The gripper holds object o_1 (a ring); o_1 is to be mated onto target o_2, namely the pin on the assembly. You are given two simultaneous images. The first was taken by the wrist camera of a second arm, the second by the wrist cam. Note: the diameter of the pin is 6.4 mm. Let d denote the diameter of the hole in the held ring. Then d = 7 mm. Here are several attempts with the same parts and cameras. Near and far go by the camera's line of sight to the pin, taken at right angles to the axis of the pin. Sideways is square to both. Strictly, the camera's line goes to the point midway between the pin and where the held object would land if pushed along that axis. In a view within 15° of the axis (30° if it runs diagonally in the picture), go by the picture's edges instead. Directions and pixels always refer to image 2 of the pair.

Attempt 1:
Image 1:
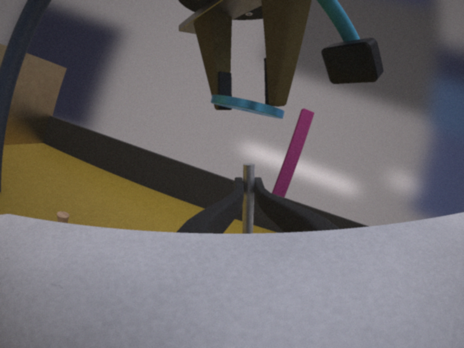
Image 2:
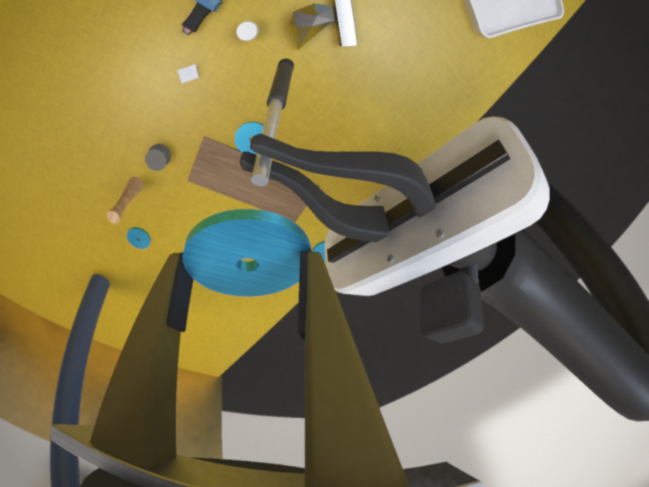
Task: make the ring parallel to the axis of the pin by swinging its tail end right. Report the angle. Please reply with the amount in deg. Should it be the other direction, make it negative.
-6
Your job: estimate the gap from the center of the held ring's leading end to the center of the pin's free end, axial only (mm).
29.0 mm

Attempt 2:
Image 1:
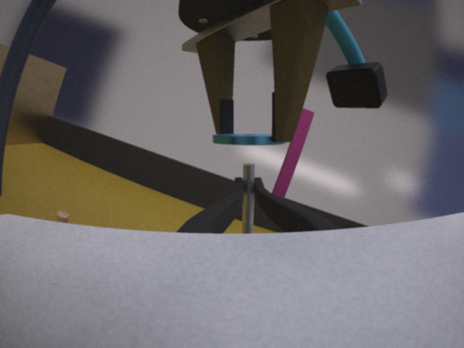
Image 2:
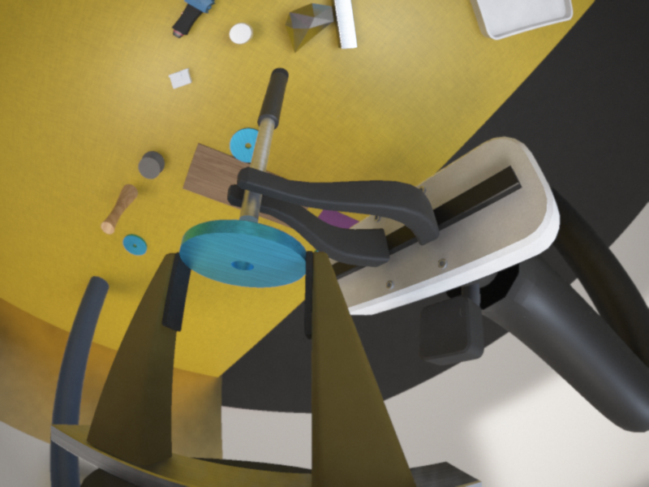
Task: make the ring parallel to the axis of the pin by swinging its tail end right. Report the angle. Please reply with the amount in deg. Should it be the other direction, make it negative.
0
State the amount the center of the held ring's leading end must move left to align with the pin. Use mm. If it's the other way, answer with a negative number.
0.2
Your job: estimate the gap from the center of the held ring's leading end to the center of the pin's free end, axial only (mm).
12.0 mm

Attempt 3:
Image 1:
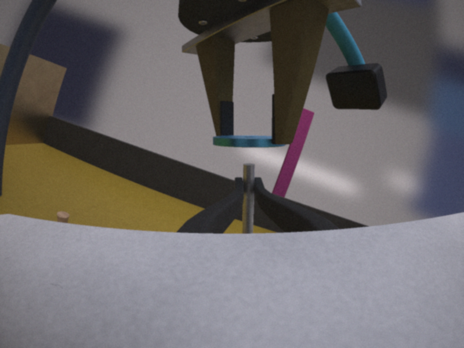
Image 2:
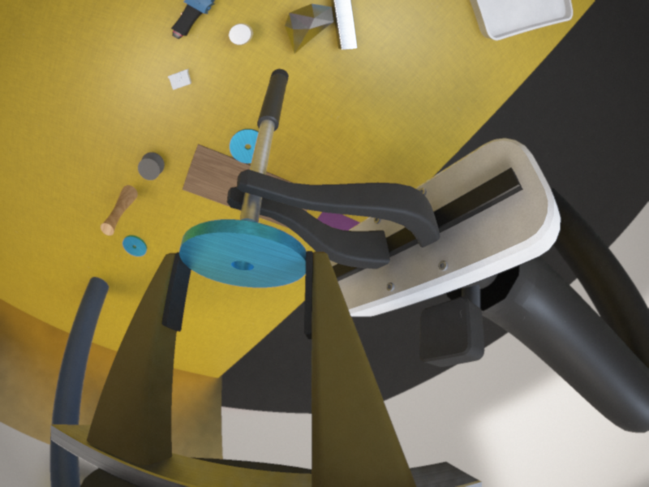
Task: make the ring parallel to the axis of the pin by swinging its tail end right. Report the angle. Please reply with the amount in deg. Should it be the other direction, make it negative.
0
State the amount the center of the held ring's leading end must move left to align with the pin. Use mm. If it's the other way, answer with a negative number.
0.0
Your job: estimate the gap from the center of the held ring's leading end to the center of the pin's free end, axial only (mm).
10.9 mm

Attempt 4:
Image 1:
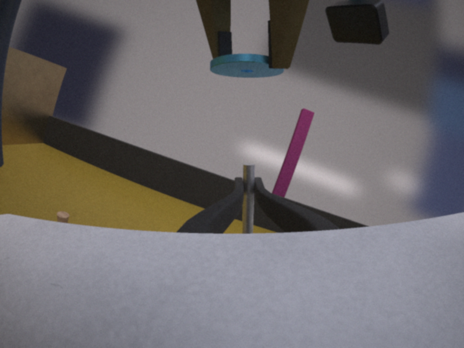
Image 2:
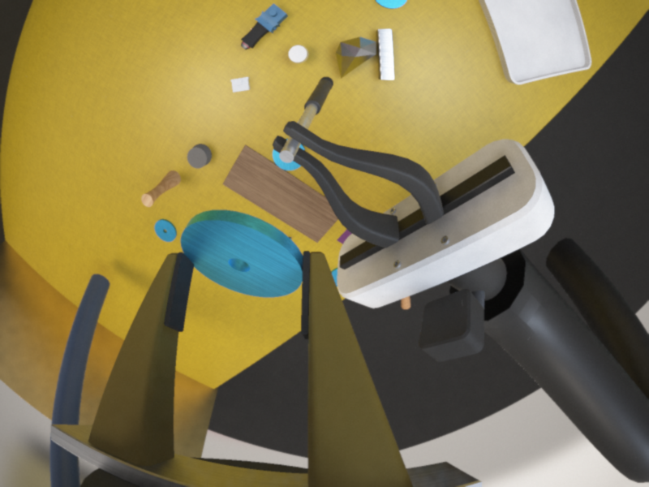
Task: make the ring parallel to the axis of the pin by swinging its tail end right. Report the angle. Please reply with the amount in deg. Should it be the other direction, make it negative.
-1
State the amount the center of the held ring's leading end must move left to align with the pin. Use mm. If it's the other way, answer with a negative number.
0.7
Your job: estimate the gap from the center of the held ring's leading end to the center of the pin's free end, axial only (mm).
50.5 mm

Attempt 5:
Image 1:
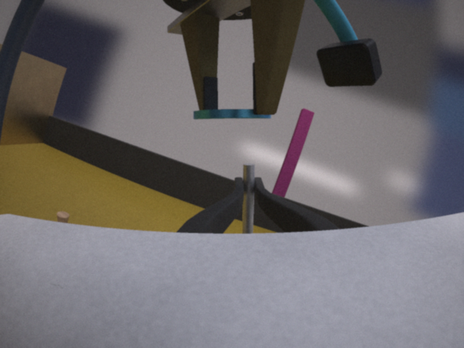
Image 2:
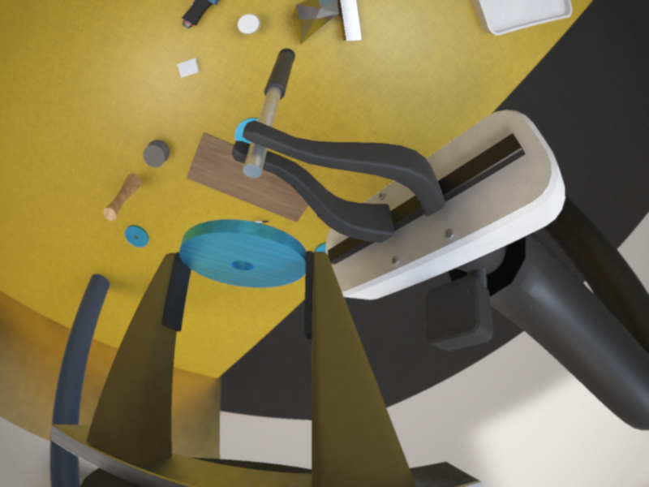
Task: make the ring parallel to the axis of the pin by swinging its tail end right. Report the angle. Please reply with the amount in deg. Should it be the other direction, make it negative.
-1
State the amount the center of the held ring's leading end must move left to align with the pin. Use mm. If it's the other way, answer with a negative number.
2.7
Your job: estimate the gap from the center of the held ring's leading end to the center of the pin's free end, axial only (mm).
24.5 mm
